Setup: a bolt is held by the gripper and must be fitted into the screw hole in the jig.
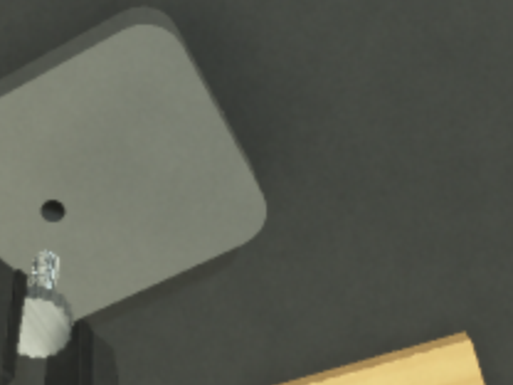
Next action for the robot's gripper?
It's lined up and straight, so slide it straight in.
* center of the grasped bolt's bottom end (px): (46, 261)
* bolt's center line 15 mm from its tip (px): (38, 314)
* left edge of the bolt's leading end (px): (33, 259)
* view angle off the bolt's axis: 30 degrees
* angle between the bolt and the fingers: 3 degrees
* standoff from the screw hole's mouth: 18.5 mm
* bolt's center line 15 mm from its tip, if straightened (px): (40, 312)
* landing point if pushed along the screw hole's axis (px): (52, 210)
